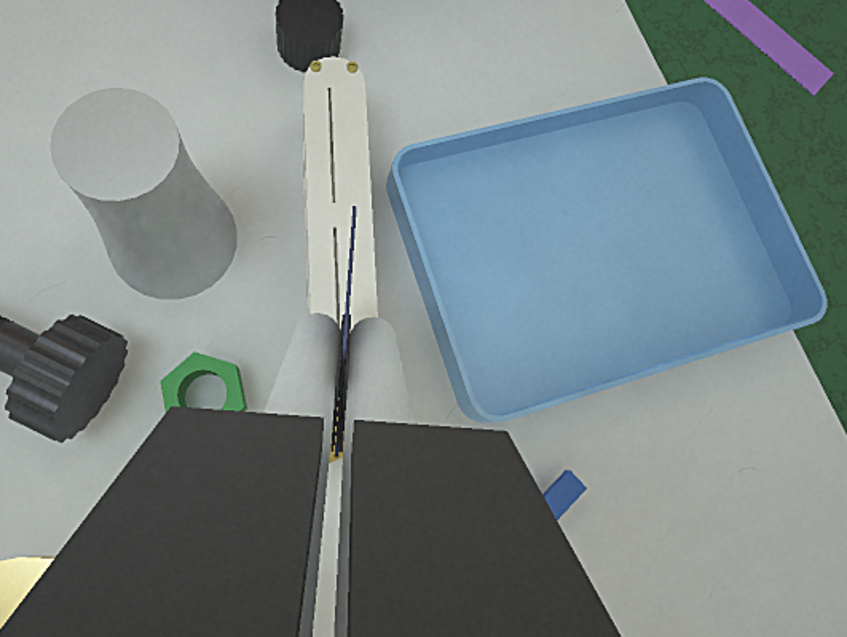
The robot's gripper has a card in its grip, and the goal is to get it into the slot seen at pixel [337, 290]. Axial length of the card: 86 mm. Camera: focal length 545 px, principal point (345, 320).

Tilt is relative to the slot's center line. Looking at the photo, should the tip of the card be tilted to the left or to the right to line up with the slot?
To the left.
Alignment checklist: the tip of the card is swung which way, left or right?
right
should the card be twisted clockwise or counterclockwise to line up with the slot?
counterclockwise
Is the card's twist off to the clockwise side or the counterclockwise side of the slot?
clockwise
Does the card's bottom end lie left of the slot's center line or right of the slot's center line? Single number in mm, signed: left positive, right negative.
-0.6
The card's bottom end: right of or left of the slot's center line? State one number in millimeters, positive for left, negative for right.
-0.6
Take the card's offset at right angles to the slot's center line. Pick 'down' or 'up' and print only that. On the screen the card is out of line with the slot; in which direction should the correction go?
up
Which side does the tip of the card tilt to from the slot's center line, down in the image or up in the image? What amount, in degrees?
Down, 0.4°
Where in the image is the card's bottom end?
(341, 375)
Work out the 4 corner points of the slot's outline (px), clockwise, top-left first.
(333, 229), (336, 229), (341, 354), (338, 354)
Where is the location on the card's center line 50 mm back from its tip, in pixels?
(343, 353)
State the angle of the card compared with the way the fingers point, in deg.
29.2°
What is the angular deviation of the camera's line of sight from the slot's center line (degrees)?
16.2°
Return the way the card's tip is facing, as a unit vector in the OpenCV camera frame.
[-0.02, 0.22, 0.97]
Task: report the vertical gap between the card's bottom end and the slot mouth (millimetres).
13.7 mm
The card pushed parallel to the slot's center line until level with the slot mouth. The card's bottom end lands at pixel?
(338, 380)
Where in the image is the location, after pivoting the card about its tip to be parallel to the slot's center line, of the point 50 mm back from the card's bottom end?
(356, 354)
